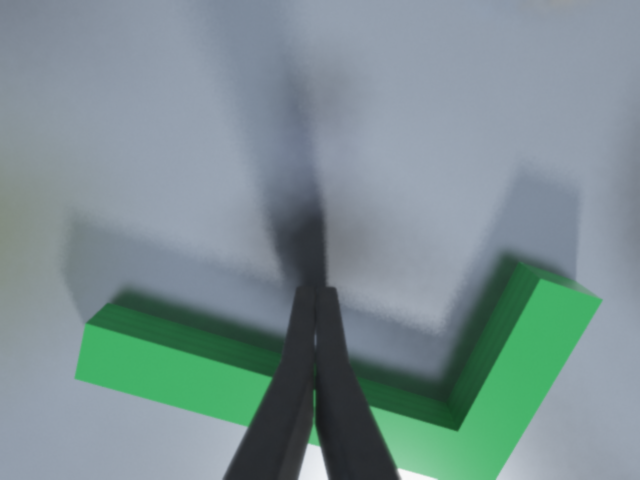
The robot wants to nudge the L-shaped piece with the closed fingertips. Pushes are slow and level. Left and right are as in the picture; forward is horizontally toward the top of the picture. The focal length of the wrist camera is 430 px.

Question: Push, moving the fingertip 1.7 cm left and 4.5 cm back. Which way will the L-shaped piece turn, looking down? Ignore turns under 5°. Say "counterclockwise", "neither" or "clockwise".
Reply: counterclockwise
